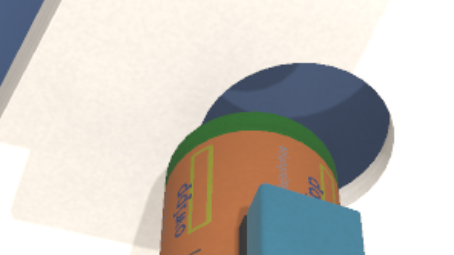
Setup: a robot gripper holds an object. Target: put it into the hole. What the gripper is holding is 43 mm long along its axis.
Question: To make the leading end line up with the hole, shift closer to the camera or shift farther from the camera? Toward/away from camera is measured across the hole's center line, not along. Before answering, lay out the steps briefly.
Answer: Leading end at [251, 176], hole at [295, 146]
Gap along the axis ≈ 9.4 mm
Pushed straight in, it lands at [246, 135]
Its miss has a component of 17.5 px closer to the camera
Scale that way ≈ 5.62 px/mm
Offset = 17.5 / 5.62 = 3.1 mm
=> farther

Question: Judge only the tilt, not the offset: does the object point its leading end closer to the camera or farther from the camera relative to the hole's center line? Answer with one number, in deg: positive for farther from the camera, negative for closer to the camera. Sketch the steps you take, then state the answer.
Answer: If it were straight, the object would be seen about 39° from end-on
It's seen about 35° from end-on
Its rear end leans 39 - 35 = 4° closer to the camera, so its leading end points farther from the camera
=> 4

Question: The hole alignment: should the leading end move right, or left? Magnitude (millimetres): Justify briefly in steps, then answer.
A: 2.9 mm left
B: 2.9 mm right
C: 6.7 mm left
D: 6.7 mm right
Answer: Leading end at [251, 176], hole at [295, 146]
Gap along the axis ≈ 9.4 mm
Pushed straight in, it lands at [246, 135]
Its miss has a component of 46.8 px left
Scale that way ≈ 7.03 px/mm
Offset = 46.8 / 7.03 = 6.7 mm
=> D

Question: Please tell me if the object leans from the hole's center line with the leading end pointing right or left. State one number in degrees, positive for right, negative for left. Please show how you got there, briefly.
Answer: Leading end at [251, 176]
10 mm back along its center line: [251, 220]
If it were straight, that would be at [256, 224]
The difference has a component of 4.1 px left
At about 7.58 px/mm, that's 4.1 / 7.58 = 0.5 mm
Its rear end leans asin(0.5 / 10) = 3° that way, so its leading end points right
=> 3
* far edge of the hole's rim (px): [303, 220]
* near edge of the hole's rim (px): [286, 63]
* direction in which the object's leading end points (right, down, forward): [0.02, -0.67, 0.74]
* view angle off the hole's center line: 38°
